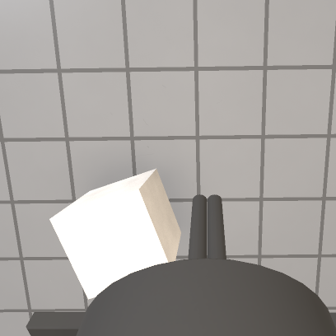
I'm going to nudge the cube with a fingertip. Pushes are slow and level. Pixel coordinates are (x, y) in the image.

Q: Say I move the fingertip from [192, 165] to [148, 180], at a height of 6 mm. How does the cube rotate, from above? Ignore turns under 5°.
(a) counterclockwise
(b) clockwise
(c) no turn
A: a
